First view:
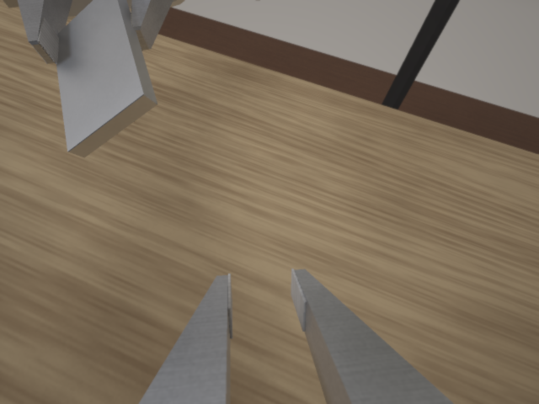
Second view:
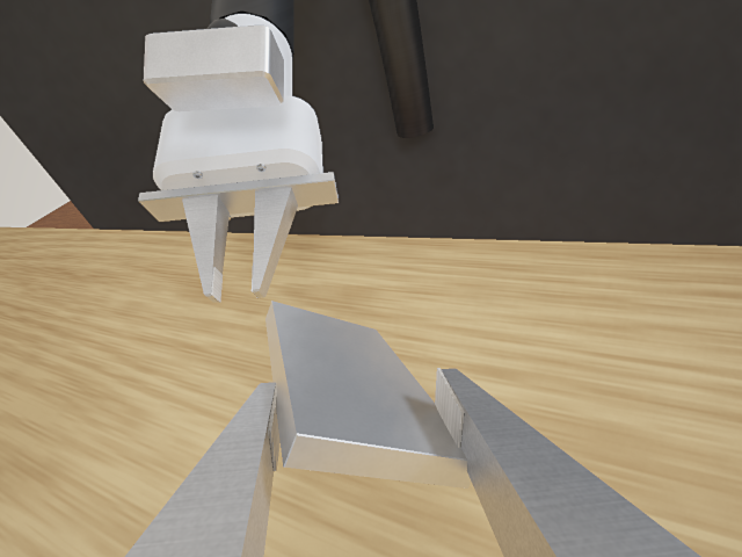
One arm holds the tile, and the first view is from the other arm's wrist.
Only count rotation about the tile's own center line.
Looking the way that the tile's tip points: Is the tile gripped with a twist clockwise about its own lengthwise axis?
Yes
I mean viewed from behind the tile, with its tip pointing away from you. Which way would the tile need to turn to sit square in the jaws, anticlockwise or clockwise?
Anticlockwise
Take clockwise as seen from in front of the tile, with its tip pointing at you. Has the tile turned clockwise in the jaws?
No
